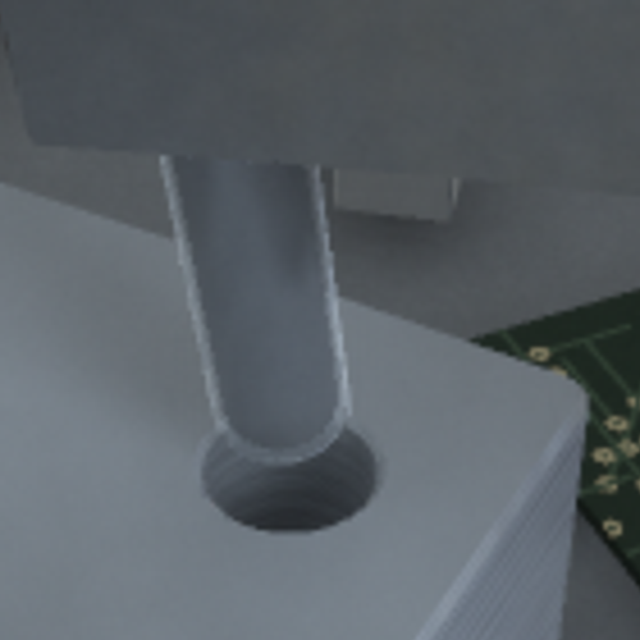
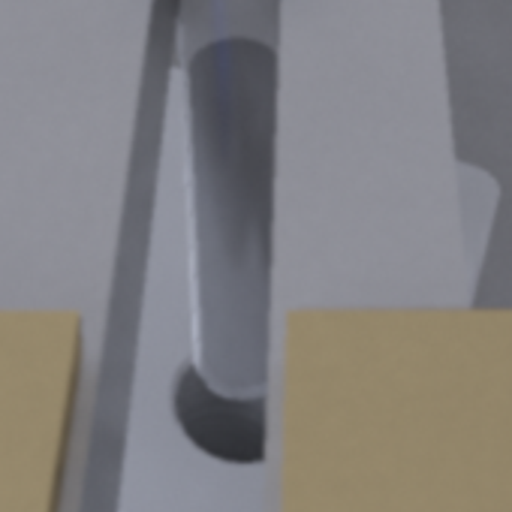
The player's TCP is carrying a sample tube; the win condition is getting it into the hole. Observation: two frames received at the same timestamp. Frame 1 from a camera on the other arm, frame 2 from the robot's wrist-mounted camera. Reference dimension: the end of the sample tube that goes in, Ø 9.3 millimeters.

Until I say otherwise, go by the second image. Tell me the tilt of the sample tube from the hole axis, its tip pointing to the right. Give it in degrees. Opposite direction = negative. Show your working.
Tip at [244, 363]
30 mm back along its center line: [236, 106]
If it were straight, that would be at [292, 129]
The difference has a component of 60.3 px to the left
At about 11.61 px/mm, that's 60.3 / 11.61 = 5.2 mm
Its tail end leans asin(5.2 / 30) = 10° that way, so its tip points to the right
Final answer: 10
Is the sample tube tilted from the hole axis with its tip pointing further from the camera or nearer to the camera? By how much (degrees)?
3° nearer
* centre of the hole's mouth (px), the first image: [289, 465]
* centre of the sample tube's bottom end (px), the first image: [283, 416]
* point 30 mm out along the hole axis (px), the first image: [292, 106]
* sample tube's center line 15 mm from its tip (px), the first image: [257, 264]
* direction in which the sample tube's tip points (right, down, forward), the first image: [0.07, 0.59, 0.81]
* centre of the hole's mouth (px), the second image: [240, 400]
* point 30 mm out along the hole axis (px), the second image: [287, 172]
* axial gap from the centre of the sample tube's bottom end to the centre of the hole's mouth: 4.7 mm
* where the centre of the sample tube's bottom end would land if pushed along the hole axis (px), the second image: [237, 396]
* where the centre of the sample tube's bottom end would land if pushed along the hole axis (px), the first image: [283, 466]
